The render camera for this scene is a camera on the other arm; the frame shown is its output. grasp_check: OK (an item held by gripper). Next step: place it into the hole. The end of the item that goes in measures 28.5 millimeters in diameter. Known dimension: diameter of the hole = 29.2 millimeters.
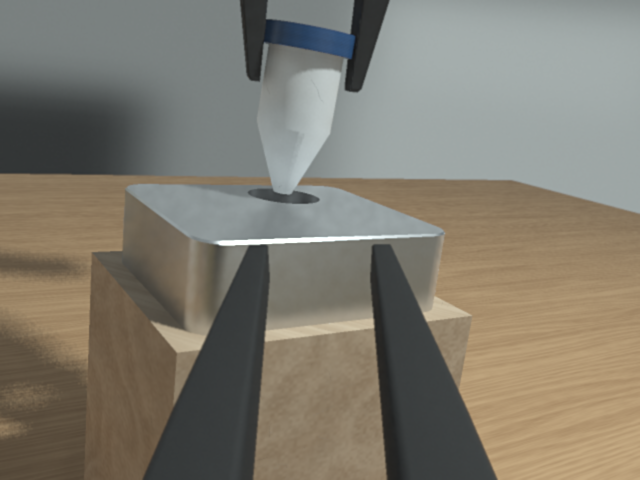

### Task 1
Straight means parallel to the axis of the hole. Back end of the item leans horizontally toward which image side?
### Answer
Right

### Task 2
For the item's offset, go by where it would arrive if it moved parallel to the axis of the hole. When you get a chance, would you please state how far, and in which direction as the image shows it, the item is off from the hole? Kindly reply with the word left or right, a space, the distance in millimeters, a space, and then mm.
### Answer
left 1 mm

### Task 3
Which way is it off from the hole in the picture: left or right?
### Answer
Left

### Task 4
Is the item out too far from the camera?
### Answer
No

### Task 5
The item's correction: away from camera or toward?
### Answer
Away from the camera.

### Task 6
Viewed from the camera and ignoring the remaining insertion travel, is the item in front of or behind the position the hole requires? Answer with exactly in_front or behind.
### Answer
in_front
